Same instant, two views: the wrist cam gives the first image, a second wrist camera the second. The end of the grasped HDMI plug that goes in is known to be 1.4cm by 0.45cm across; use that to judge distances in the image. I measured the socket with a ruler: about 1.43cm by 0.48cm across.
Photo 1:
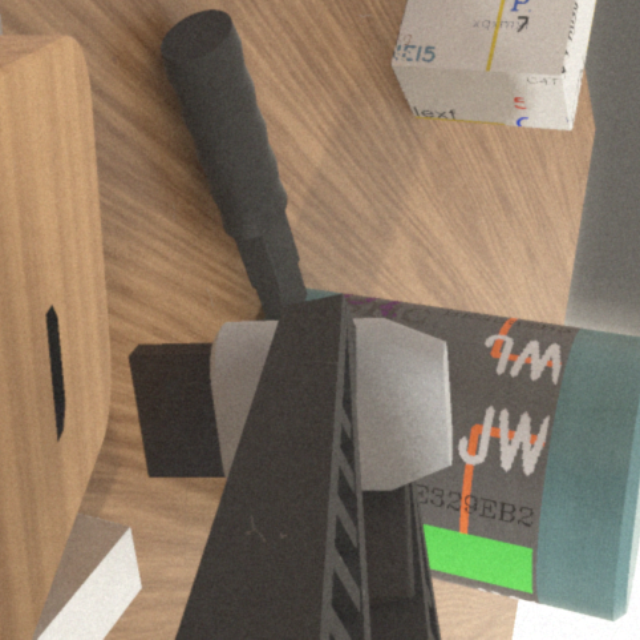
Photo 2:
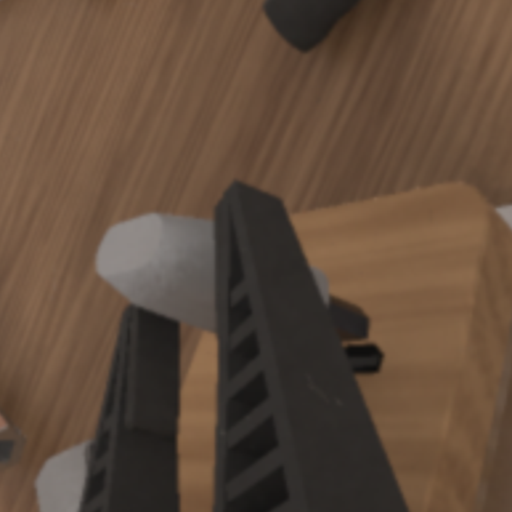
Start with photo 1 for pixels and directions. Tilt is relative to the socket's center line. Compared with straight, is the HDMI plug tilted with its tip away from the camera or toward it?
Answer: It's tilted with its tip away from the camera.
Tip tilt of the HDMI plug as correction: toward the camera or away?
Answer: As correction, the tip should be tilted 13° toward the camera.
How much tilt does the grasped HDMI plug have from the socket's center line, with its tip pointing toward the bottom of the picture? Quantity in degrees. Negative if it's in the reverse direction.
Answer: 0
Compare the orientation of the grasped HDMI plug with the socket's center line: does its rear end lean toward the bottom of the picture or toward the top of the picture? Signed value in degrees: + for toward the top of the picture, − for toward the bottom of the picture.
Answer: 0
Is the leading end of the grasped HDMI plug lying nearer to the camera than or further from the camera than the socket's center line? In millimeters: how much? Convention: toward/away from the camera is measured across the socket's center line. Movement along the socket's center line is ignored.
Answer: further, 2.1 mm
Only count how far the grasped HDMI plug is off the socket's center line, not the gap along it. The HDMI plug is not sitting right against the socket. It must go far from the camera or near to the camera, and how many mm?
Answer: Near to the camera, by 2.1 mm.
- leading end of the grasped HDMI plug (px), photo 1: (144, 407)
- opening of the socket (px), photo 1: (56, 370)
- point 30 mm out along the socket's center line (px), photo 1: (348, 364)
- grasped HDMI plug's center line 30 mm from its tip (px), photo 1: (430, 403)
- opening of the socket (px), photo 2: (341, 360)
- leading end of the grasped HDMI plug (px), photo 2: (331, 328)
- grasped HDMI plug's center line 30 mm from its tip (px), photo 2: (140, 250)
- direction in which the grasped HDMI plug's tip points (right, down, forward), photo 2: [0.78, 0.41, 0.48]
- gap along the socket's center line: 8.7 mm
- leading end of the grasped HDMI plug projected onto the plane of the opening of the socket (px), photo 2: (368, 357)
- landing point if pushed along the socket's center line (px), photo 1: (60, 409)
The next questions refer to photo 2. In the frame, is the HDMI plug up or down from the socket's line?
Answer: It's up from the line in the frame.
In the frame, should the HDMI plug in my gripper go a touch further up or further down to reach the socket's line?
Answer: down
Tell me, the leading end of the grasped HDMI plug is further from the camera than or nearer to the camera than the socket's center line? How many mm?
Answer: nearer, 3.8 mm
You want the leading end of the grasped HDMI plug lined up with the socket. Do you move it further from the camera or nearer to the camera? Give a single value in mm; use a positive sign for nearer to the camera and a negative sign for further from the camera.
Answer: -3.8
